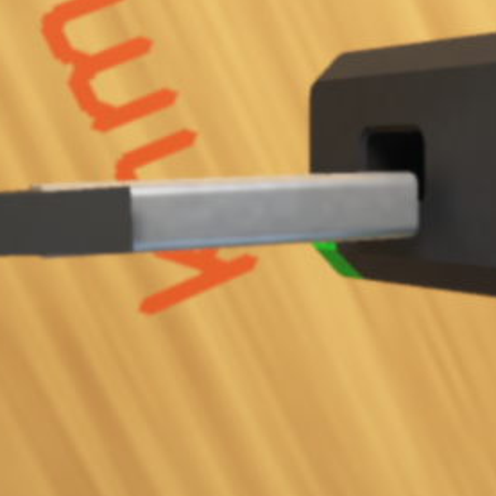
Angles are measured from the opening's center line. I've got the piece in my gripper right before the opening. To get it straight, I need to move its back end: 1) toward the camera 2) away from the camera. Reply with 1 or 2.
1

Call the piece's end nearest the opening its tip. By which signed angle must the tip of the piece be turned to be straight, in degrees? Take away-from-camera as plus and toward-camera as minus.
+9.2°

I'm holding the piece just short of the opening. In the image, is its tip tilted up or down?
Up

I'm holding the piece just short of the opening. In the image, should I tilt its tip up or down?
Down

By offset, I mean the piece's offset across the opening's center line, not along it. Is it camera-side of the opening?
Yes.

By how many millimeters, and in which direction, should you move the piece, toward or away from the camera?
2.0 mm away from the camera

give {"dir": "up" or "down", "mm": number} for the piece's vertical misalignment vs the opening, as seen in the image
{"dir": "down", "mm": 1.7}

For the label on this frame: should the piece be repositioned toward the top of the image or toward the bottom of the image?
Top
